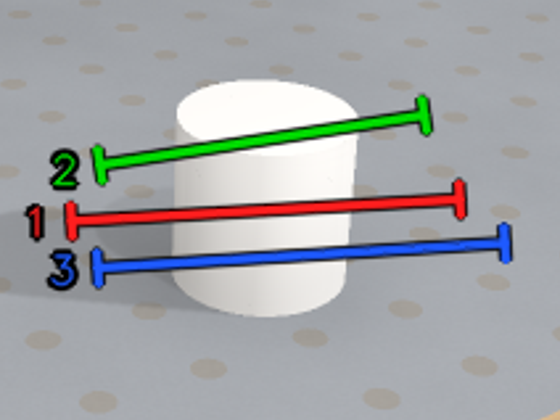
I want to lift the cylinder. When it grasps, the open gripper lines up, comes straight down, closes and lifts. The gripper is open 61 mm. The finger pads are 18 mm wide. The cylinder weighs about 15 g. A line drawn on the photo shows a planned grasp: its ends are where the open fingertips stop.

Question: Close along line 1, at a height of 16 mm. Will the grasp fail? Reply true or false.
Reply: false
